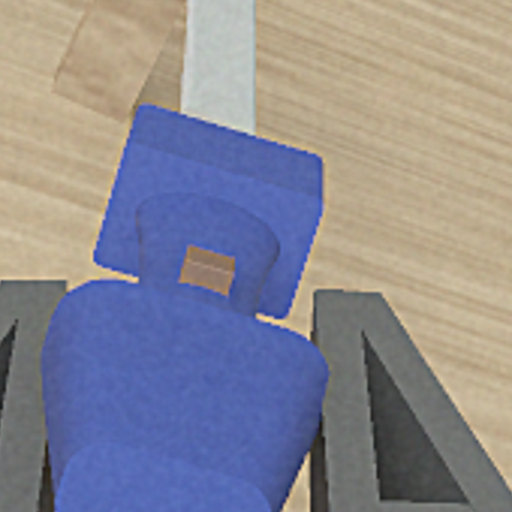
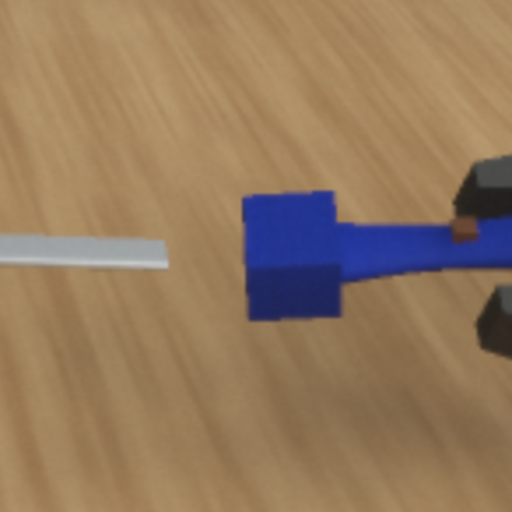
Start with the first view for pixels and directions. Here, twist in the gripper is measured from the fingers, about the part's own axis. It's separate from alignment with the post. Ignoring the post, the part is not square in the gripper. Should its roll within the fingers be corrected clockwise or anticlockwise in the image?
Anticlockwise

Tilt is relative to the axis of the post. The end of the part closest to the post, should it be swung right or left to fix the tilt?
It should be swung left.

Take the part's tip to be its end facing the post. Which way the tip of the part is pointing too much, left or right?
It points too much to the right.

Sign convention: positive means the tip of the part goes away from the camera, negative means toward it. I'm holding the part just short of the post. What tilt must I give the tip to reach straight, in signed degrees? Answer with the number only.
-11

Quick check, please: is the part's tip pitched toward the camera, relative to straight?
No

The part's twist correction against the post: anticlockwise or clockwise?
The twist correction is clockwise.

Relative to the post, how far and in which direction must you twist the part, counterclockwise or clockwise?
Twist it 9° clockwise.
